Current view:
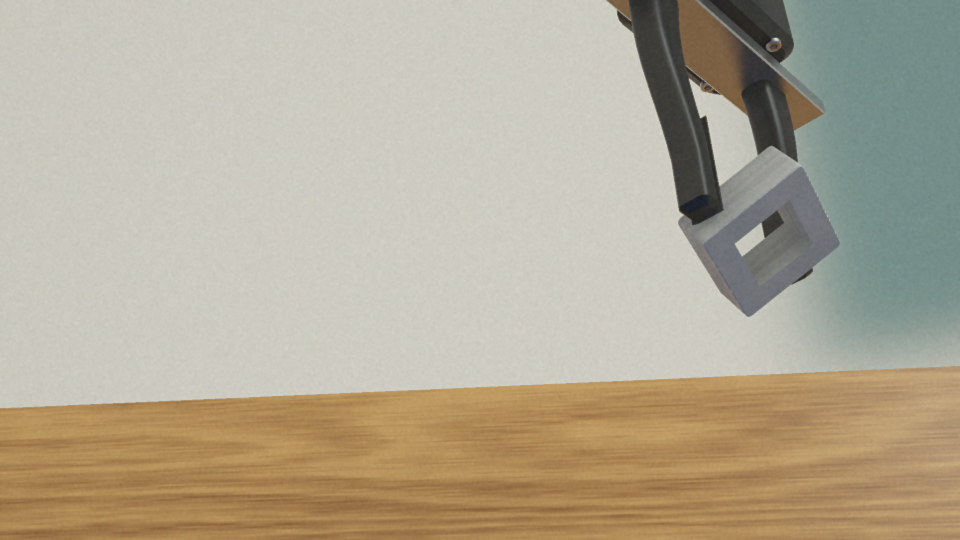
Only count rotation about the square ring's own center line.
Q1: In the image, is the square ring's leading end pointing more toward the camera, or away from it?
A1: Toward
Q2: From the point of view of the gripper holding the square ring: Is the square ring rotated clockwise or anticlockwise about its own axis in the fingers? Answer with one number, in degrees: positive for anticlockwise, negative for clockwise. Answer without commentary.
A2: +17.9
